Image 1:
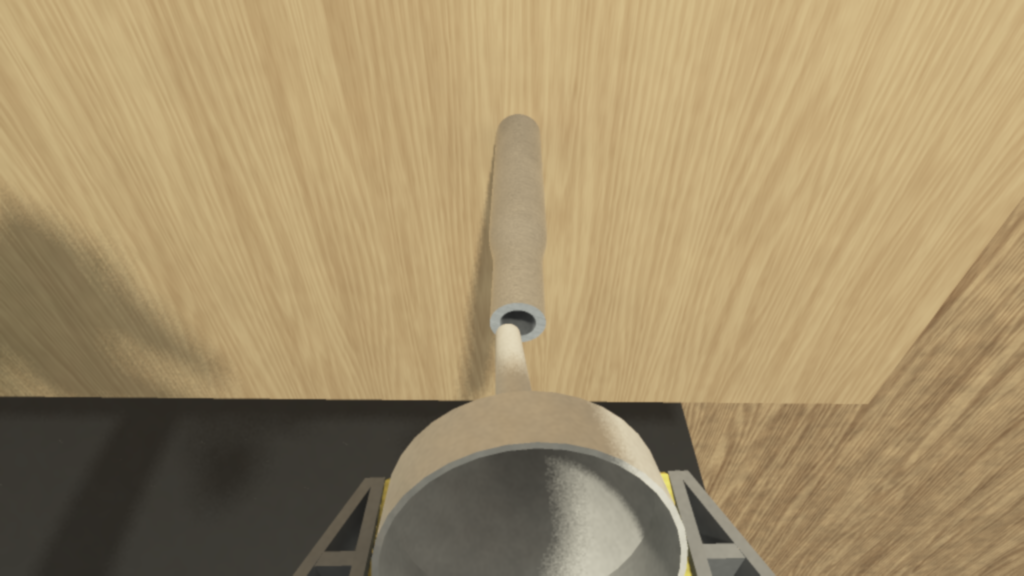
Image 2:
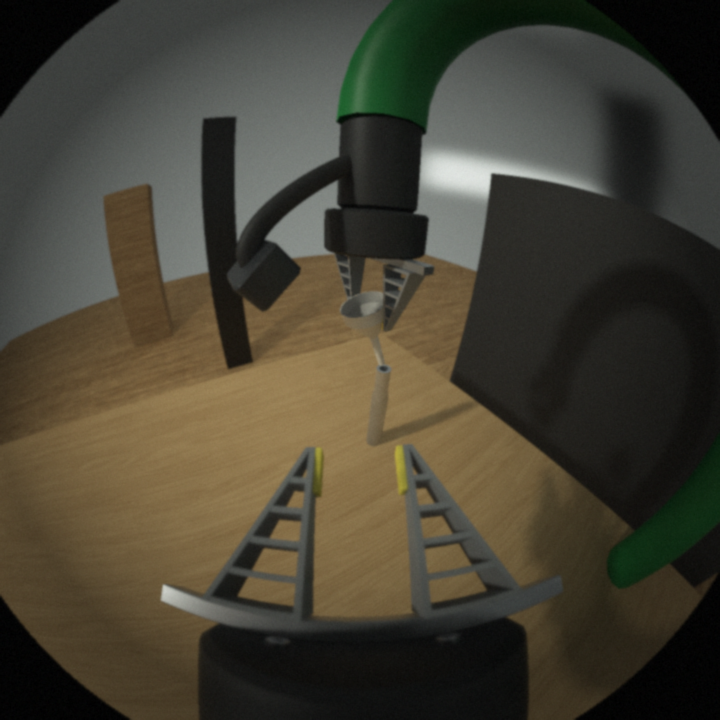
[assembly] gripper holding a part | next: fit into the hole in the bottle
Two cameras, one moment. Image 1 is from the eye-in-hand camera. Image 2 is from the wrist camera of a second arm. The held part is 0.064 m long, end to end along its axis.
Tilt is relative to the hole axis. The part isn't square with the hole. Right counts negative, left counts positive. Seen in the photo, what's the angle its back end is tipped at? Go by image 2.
18°
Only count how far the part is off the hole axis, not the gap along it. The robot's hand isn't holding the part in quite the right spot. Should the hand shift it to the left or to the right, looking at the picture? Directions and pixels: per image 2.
It should shift it to the right.
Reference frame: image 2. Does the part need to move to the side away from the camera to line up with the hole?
Yes
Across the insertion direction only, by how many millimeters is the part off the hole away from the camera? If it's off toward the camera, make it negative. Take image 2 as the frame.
-5.4 mm
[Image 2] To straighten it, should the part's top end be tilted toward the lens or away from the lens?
Away from the lens, 11 degrees.
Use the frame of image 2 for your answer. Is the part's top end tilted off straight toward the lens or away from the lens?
Toward the lens, 11 degrees.
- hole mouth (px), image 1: (517, 323)
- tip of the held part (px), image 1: (507, 335)
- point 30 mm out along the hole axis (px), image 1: (517, 426)
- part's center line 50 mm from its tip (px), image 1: (523, 490)
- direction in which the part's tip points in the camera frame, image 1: [-0.05, -0.36, 0.93]
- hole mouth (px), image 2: (383, 368)
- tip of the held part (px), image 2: (381, 363)
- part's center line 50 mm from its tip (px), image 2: (367, 318)
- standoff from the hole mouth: 9.2 mm
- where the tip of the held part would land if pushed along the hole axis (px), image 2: (380, 371)
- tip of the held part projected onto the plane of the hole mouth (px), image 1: (508, 307)
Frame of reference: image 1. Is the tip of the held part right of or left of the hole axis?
left
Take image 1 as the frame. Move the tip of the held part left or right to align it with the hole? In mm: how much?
right, 2.4 mm
